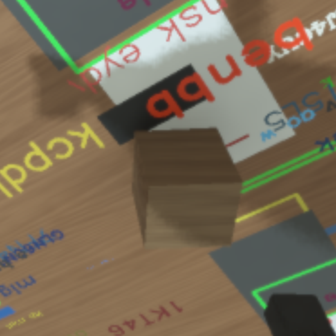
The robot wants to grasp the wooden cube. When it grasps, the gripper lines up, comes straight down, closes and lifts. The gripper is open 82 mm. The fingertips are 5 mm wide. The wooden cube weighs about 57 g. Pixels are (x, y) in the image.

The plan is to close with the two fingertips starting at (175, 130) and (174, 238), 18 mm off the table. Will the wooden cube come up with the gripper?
Yes
